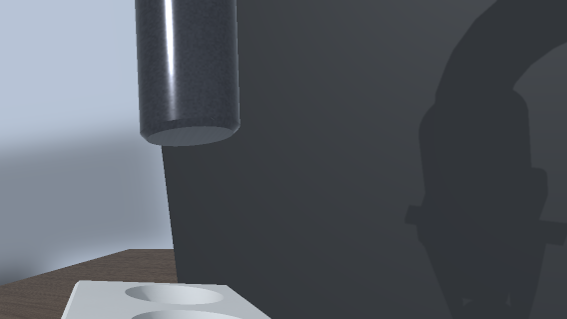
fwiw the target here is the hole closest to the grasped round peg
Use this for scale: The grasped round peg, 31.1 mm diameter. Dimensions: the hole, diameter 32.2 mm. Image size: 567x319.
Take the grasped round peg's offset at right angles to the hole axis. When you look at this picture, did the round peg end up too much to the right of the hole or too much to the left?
right
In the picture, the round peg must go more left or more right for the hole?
More left
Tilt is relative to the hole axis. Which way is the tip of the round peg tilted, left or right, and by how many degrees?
Right, 5 degrees
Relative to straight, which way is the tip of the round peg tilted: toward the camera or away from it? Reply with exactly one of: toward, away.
toward
